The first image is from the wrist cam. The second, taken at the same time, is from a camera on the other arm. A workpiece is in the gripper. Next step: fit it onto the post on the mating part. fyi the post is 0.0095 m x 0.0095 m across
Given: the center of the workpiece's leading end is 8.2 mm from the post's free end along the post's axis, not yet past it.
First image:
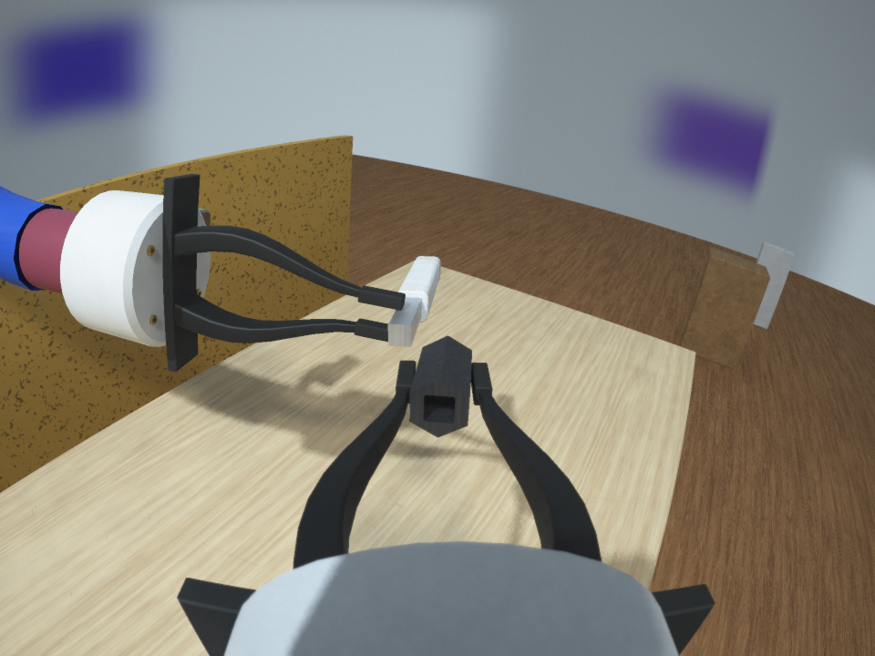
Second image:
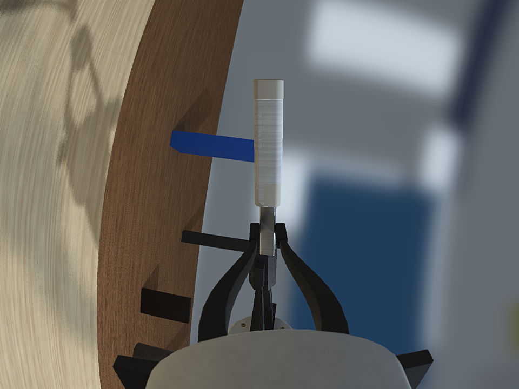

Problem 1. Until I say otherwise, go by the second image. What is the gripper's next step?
Shift the workpiece 3.8 mm right and 20.2 mm to the near side. Then push it straight on.
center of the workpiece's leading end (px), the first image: [446, 361]
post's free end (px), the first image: [399, 335]
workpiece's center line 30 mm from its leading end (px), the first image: [440, 399]
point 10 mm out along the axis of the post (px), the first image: [395, 345]
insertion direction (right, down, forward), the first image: [0.08, -0.36, 0.93]
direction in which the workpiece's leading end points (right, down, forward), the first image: [0.08, -0.36, 0.93]
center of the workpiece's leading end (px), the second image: [262, 245]
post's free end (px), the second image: [267, 251]
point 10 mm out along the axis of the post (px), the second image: [267, 263]
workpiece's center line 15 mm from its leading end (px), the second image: [262, 261]
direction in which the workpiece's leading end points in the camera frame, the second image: [0.00, -0.93, -0.38]
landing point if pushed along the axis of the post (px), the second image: [262, 235]
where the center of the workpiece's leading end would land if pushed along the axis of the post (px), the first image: [448, 352]
